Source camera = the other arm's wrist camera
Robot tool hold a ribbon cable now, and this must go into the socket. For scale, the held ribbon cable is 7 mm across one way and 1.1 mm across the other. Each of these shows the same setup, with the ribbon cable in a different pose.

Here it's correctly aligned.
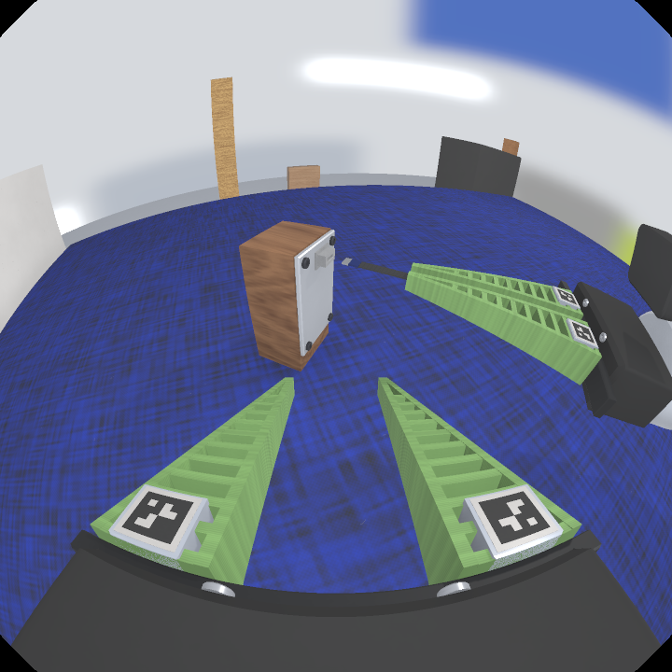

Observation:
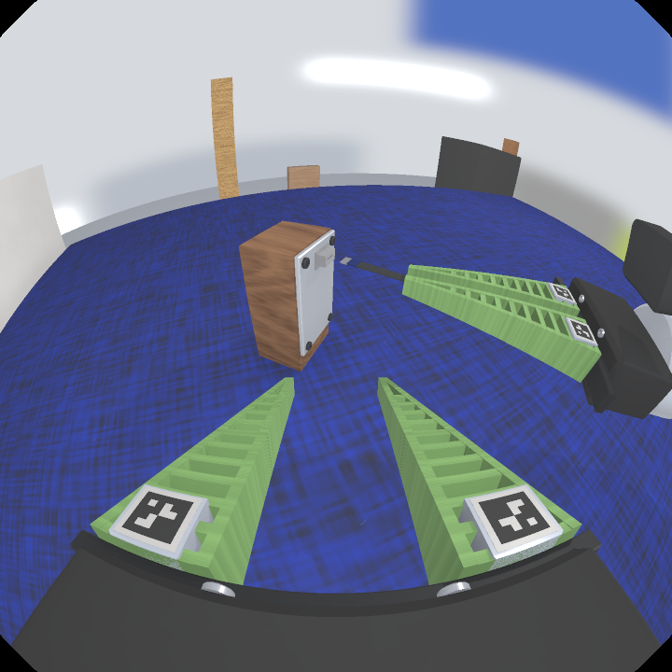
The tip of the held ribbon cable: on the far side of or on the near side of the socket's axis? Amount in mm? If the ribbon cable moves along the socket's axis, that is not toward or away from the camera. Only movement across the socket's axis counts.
far side, 1.3 mm
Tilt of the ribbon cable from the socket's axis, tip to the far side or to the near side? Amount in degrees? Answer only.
far side, 3 degrees

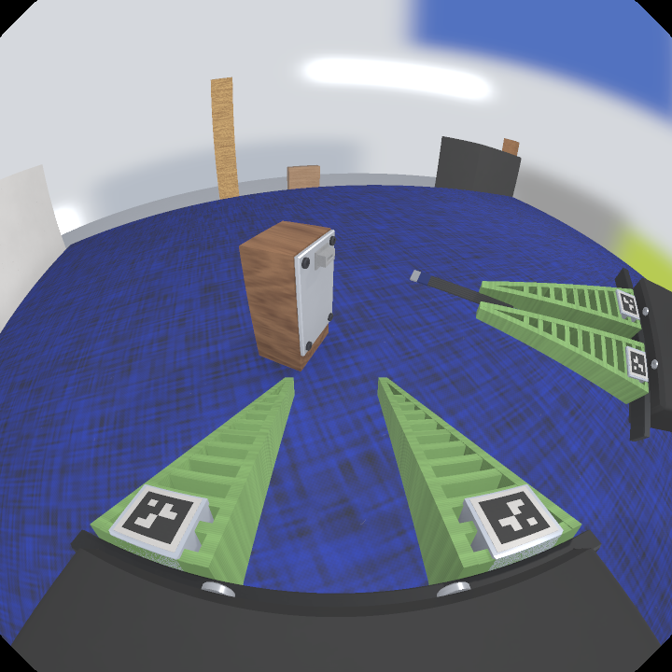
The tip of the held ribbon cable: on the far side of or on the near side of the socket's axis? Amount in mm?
near side, 0.3 mm
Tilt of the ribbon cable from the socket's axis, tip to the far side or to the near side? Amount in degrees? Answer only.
far side, 6 degrees

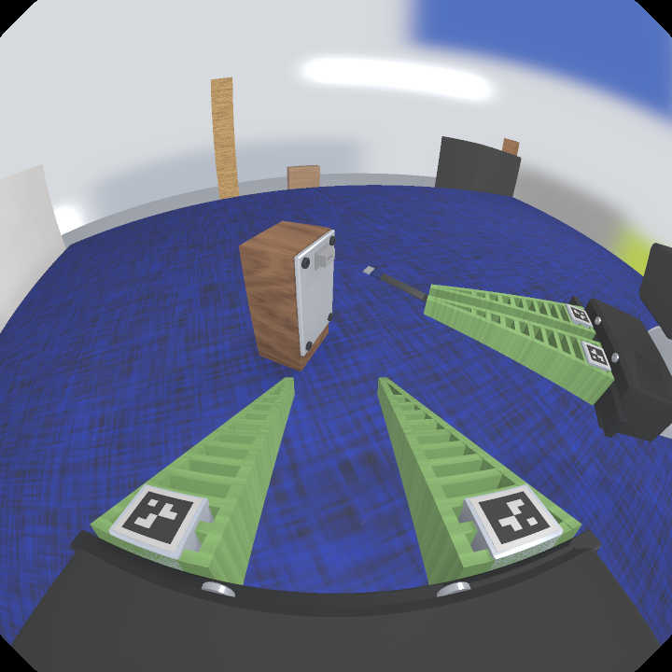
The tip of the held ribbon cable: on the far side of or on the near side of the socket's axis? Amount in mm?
far side, 1.2 mm

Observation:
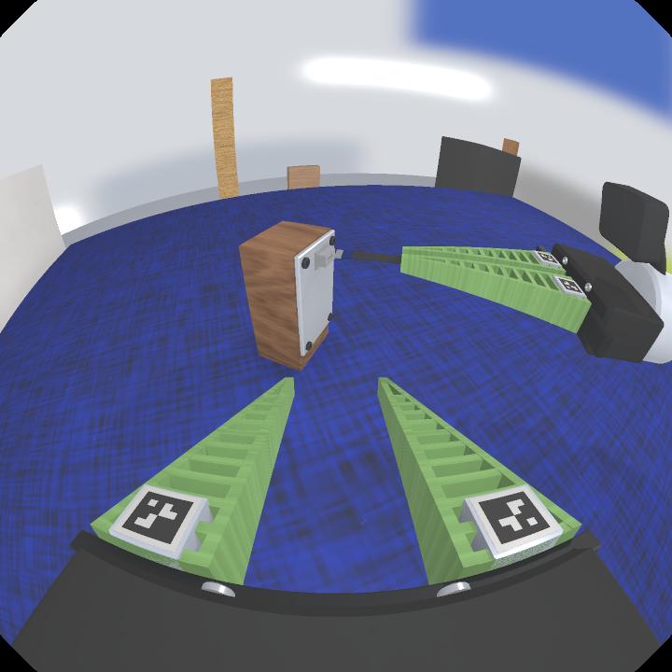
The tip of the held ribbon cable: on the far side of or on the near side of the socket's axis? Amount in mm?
far side, 1.4 mm
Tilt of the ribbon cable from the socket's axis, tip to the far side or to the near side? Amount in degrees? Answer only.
near side, 7 degrees

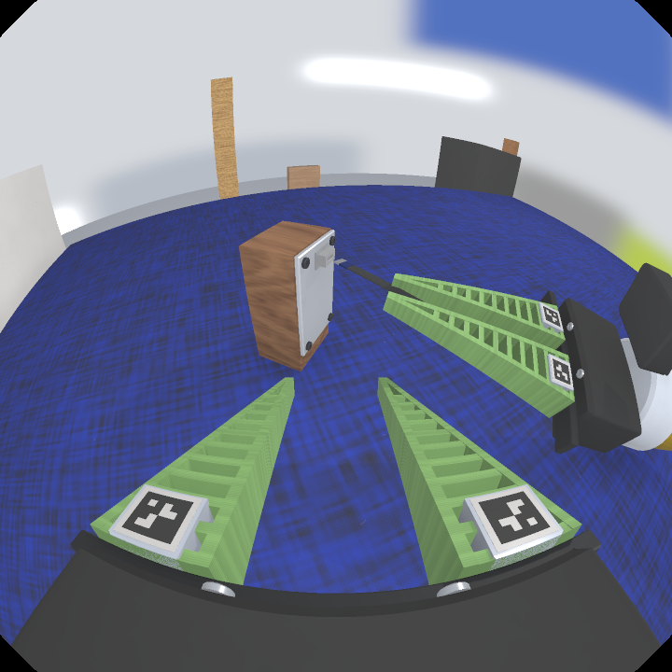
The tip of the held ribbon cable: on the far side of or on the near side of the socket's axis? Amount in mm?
far side, 2.6 mm
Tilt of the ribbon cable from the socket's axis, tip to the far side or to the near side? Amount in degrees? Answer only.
far side, 18 degrees

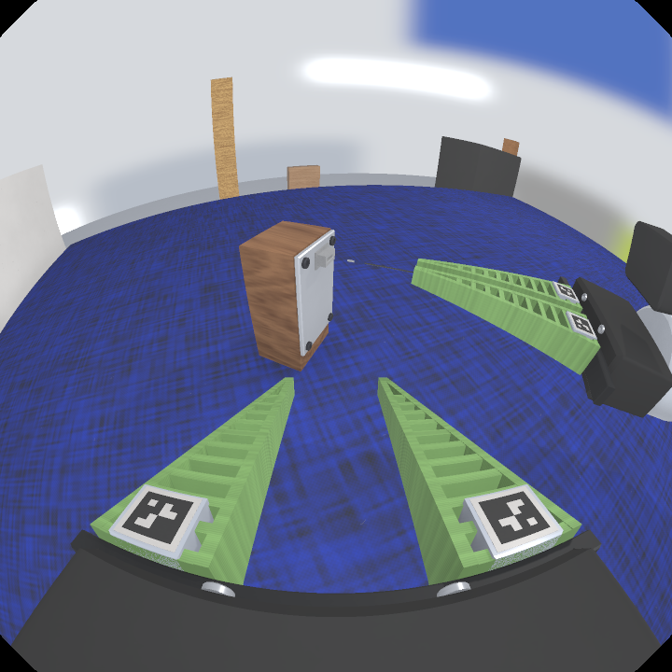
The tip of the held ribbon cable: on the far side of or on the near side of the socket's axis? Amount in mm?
far side, 1.1 mm
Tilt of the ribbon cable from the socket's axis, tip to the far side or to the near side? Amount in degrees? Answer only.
near side, 7 degrees

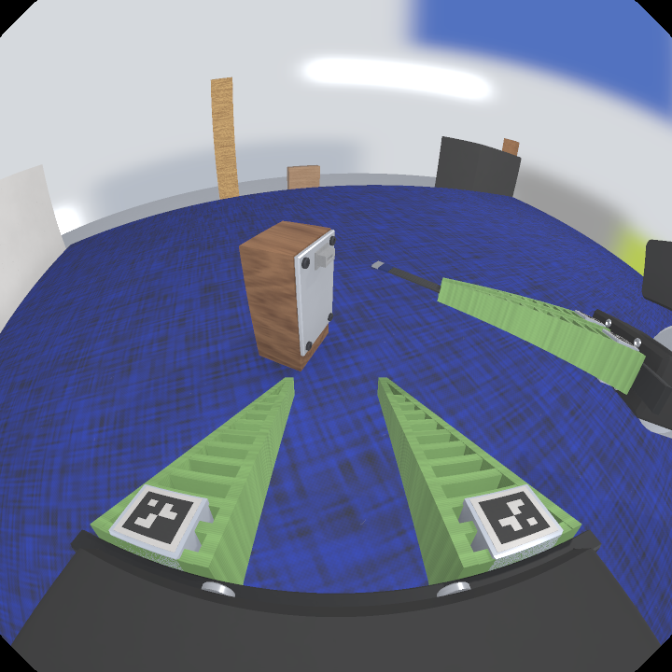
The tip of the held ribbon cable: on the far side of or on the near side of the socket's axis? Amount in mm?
near side, 2.7 mm
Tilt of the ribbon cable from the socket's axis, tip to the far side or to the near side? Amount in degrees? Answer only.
far side, 11 degrees
